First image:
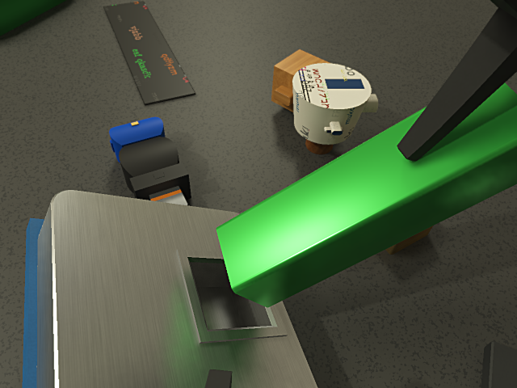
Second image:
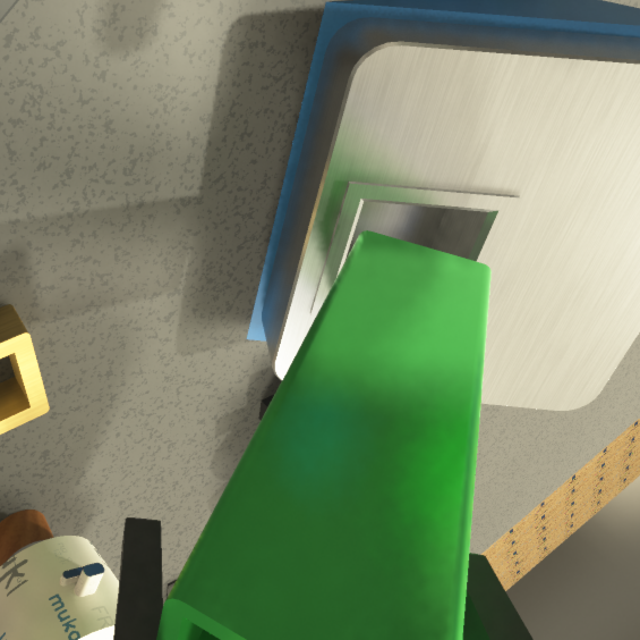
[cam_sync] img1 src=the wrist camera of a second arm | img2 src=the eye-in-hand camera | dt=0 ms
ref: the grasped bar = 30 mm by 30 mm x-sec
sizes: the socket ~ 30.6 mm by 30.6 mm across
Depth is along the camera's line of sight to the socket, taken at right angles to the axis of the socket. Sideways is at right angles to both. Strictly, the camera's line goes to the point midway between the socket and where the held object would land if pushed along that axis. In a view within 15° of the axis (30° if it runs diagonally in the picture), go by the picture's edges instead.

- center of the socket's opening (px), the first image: (232, 291)
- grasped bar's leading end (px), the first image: (242, 267)
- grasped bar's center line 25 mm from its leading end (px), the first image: (294, 240)
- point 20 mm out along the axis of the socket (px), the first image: (256, 263)
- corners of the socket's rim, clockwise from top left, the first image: (191, 260), (250, 262), (273, 323), (209, 327)
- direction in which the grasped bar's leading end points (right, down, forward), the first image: [-0.84, 0.49, 0.25]
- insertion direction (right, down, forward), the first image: [-0.51, 0.68, 0.53]
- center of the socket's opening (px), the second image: (408, 260)
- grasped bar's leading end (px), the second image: (406, 298)
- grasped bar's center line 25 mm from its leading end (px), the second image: (390, 348)
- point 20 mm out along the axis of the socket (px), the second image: (437, 308)
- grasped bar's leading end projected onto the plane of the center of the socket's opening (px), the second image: (394, 277)
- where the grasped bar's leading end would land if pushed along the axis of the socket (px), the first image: (232, 280)

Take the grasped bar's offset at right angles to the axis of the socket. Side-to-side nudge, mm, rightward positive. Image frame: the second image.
5 mm

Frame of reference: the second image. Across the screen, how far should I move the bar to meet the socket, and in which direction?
5 mm to the right

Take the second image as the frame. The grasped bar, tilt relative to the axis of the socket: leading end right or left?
right

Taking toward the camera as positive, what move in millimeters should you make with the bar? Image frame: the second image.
3 mm

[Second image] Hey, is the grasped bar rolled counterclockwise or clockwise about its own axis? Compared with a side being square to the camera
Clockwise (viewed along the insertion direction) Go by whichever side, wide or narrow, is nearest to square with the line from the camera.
clockwise

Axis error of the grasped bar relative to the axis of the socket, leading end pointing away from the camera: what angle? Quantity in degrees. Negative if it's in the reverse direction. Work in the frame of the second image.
21

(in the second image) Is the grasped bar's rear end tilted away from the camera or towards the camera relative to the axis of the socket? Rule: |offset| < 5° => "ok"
towards

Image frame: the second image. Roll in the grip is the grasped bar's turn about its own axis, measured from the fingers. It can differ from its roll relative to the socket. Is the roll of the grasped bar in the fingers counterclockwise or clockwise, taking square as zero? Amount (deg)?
1° clockwise
